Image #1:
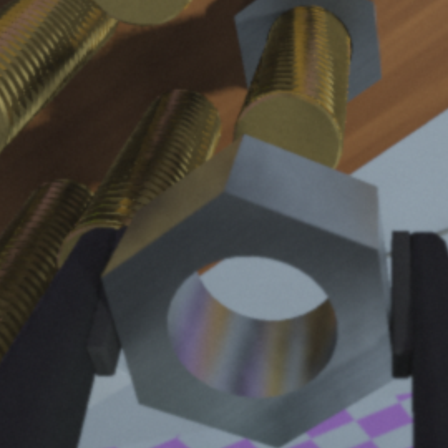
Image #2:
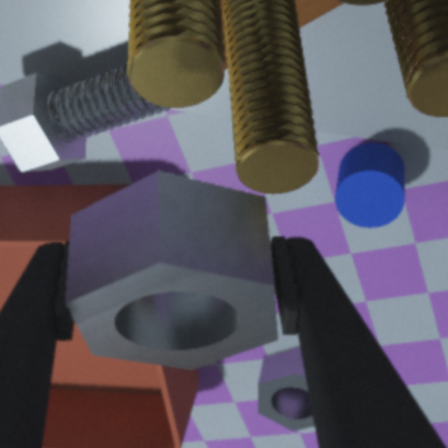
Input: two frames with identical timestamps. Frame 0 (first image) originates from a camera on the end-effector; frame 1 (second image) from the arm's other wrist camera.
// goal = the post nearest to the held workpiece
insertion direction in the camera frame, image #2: [-0.03, -0.83, 0.55]

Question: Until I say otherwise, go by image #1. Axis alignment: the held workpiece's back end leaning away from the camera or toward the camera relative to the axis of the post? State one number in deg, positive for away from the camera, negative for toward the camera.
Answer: 0

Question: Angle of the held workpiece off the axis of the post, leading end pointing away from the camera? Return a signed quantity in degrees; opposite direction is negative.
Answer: 0

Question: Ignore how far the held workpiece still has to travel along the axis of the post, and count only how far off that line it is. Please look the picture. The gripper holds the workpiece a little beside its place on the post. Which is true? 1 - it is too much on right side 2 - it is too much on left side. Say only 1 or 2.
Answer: 1

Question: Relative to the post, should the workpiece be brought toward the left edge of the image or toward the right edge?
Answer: It should be brought toward the left edge.
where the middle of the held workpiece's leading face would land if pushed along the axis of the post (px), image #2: (171, 76)
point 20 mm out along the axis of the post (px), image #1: (275, 196)
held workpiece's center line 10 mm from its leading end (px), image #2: (176, 285)
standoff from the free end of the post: 39 mm
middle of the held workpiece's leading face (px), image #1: (268, 258)
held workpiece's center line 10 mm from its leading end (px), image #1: (260, 298)
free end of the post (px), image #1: (287, 145)
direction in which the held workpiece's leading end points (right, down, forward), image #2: [-0.03, -0.84, 0.54]
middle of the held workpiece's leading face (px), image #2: (175, 235)
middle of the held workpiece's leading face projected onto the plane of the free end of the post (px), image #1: (292, 145)
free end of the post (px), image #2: (177, 76)
